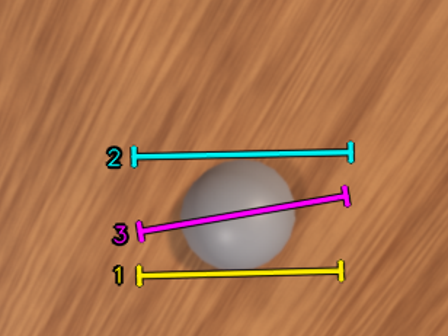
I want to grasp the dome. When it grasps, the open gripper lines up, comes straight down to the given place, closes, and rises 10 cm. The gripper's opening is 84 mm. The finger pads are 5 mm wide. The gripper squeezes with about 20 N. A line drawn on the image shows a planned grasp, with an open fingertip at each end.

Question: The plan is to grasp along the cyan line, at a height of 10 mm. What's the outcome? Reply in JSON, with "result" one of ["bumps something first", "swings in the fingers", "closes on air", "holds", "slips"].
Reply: {"result": "closes on air"}
